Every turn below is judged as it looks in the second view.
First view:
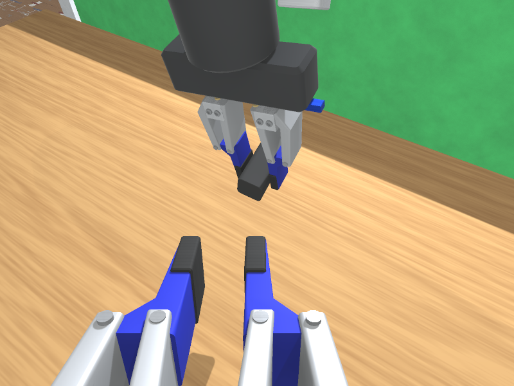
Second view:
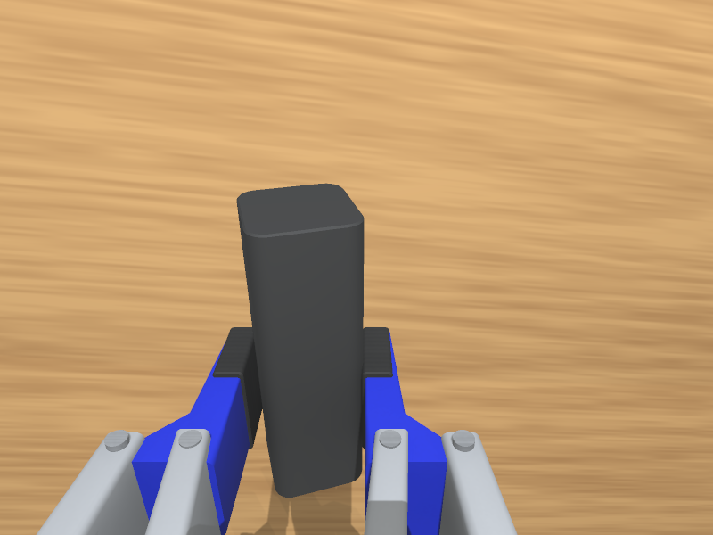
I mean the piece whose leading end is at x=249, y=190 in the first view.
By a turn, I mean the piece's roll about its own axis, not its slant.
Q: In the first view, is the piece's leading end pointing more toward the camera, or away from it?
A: Toward
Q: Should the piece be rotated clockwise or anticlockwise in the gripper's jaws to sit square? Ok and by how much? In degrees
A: Clockwise, 16.8°
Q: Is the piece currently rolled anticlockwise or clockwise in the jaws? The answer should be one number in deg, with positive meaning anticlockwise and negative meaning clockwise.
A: +16.8
